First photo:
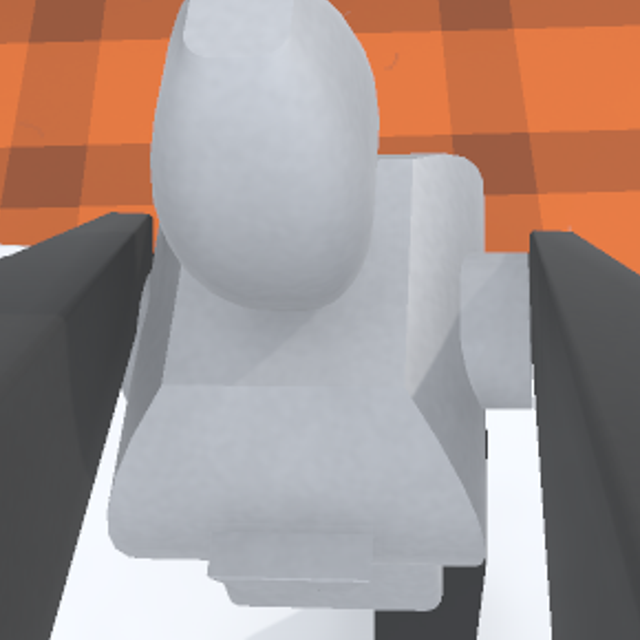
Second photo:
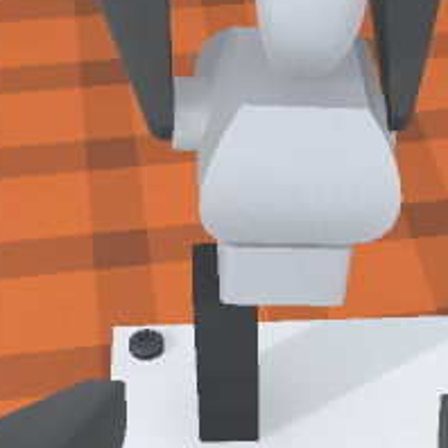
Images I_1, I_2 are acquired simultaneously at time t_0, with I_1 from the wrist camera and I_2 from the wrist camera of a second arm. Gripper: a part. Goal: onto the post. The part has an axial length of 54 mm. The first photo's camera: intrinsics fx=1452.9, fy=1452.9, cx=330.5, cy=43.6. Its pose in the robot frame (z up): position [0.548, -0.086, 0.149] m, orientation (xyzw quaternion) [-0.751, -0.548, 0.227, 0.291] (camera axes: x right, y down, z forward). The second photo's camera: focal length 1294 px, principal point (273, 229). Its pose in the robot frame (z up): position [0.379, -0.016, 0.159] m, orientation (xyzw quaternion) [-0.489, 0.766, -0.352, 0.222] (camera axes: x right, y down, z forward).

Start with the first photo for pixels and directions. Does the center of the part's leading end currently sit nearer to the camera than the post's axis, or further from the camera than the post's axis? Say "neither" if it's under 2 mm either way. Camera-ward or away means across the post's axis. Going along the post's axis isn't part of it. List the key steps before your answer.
The first photo: bottom at (341, 488), post at (432, 492)
The second photo: bottom at (277, 257), post at (224, 271)
Let g be the gap along the axis, d the offset away from the first photo's camera, and s the offset to the right in the first photo
s ≈ -7.2 mm
In the first photo it looks -0.3 mm out along the axis: 0.44 g + 0.89 d + 0.06 s = -0.3
In the second photo it looks 1.7 mm out along the axis: 0.74 g - 0.68 d - 0.03 s = 1.7
Solving: g = 1.5 mm, d = -0.6 mm
Final answer: neither
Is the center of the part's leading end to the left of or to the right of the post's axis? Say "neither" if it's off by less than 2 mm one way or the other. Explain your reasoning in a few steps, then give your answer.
Bottom at (341, 488), post at (432, 492)
Gap along the axis ≈ 1.4 mm
Pushed straight on, it lands at (341, 496)
Its miss has a component of 90.8 px to the left
Scale that way ≈ 12.53 px/mm
Offset = 90.8 / 12.53 = 7.2 mm
Final answer: left
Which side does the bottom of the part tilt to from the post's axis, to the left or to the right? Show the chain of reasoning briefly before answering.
Bottom at (341, 488)
50 mm back along its center line: (251, 64)
If it were straight, that would be at (325, 59)
The difference has a component of 74.7 px to the left
At about 18.41 px/mm, that's 74.7 / 18.41 = 4.1 mm
Its upper end leans asin(4.1 / 50) = 5° that way, so its bottom points to the right
Final answer: right
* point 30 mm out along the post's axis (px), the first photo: (445, 278)
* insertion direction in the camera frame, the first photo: [0.02, 0.69, 0.73]
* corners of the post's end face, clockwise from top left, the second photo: (192, 243), (254, 242), (258, 300), (192, 302)
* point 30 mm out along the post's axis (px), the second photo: (219, 88)
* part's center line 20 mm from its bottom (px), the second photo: (291, 138)
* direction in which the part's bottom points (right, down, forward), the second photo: [-0.08, 0.76, 0.64]
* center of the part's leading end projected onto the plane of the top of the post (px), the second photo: (277, 265)
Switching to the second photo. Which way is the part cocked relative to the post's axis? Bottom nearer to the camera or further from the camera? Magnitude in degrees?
1° nearer
